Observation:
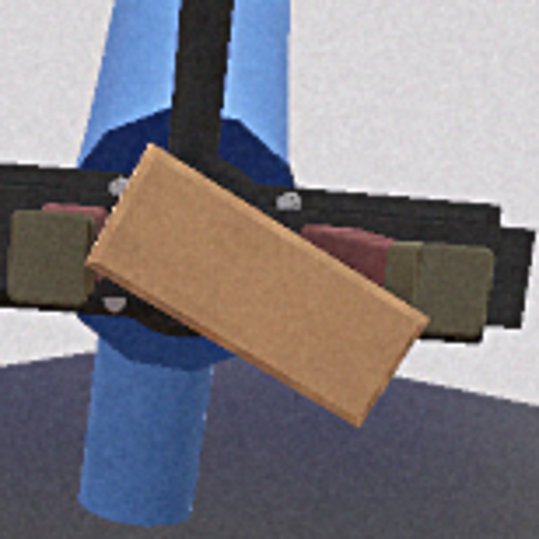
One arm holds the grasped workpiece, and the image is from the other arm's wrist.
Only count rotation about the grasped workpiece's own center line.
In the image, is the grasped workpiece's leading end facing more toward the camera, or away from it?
toward
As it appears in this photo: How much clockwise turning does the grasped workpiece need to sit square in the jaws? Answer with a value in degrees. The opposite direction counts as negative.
-26
